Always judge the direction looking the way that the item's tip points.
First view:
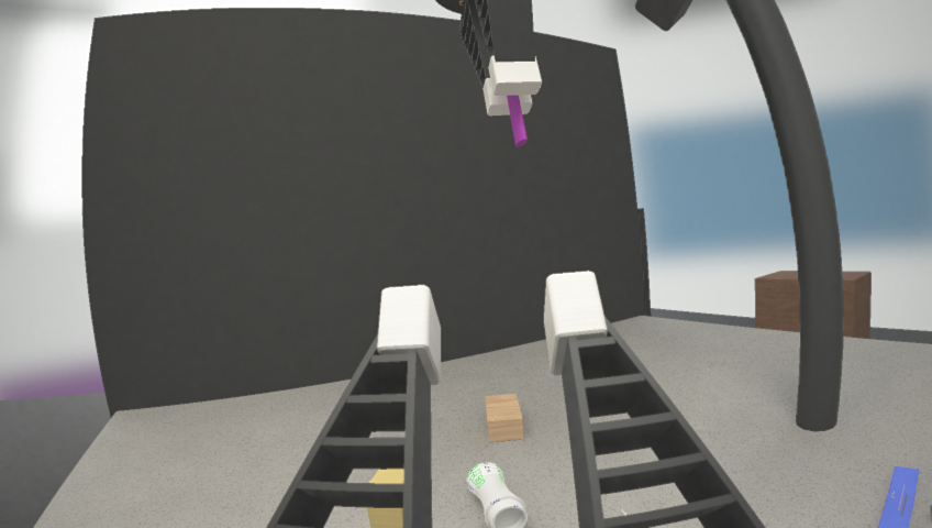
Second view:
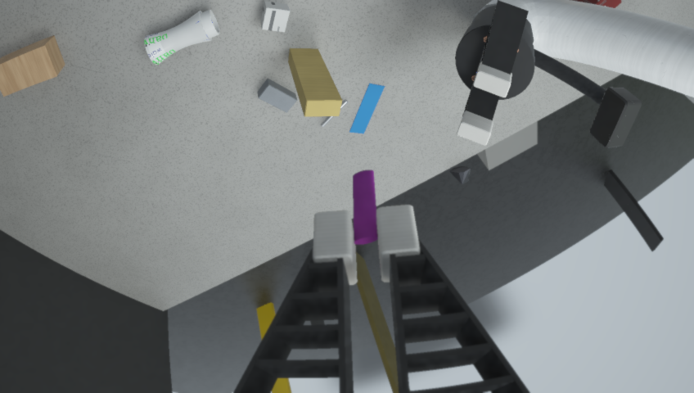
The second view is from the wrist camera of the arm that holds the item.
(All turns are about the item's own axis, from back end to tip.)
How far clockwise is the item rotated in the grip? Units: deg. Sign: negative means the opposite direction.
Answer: -18
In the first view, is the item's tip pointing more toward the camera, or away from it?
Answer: toward
